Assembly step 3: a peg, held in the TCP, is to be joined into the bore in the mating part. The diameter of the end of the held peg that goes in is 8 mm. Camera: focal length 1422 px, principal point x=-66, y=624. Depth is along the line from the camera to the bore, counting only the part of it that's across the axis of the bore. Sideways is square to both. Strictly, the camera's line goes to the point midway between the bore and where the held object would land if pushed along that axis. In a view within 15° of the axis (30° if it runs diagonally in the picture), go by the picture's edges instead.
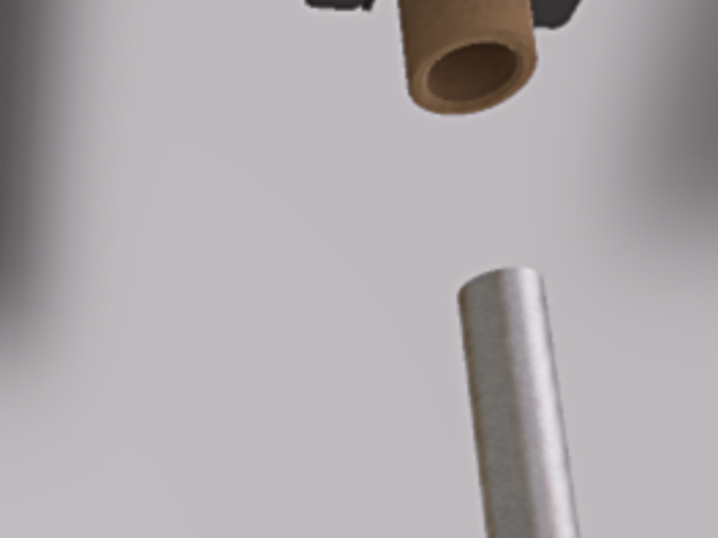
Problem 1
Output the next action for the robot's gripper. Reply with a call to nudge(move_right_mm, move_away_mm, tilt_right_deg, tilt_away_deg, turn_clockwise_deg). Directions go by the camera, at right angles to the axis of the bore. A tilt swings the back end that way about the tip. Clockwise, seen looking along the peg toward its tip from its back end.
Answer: nudge(0.1, 0.5, 0, 0, 0)
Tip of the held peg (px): x=500, y=290
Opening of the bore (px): x=472, y=77
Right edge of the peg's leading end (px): x=543, y=281
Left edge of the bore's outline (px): x=427, y=88
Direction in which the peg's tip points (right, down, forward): [0.02, -0.94, 0.33]
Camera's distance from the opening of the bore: 16.8 cm
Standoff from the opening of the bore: 26.0 mm
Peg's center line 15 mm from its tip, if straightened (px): x=518, y=428
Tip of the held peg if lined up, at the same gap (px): x=501, y=292
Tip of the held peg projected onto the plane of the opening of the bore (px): x=470, y=74
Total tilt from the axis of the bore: 0°
